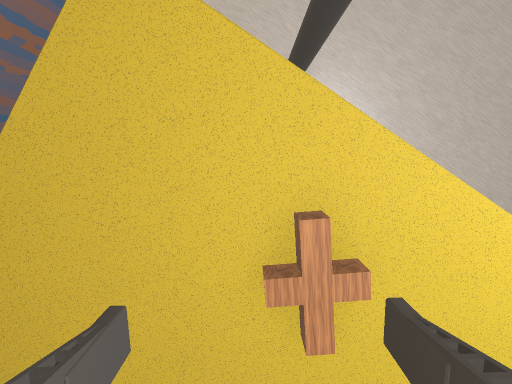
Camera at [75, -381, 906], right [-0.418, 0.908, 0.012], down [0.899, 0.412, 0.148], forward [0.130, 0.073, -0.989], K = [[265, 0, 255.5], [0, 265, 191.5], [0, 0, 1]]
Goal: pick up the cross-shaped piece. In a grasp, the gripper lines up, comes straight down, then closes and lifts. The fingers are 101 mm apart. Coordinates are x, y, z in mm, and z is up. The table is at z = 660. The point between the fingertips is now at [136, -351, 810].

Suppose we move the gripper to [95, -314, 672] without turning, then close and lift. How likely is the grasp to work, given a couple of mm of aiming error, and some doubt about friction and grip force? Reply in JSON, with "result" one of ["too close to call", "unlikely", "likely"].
{"result": "too close to call"}

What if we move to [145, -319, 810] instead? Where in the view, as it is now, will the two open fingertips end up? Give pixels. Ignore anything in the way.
[194, 377] and [440, 369]

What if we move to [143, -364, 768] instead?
[136, 280] and [319, 275]

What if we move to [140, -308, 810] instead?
[224, 377] and [469, 369]

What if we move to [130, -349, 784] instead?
[161, 285] and [367, 279]

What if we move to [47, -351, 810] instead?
[219, 116] and [505, 110]

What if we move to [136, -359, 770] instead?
[147, 274] and [334, 269]

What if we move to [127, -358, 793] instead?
[138, 282] and [360, 275]
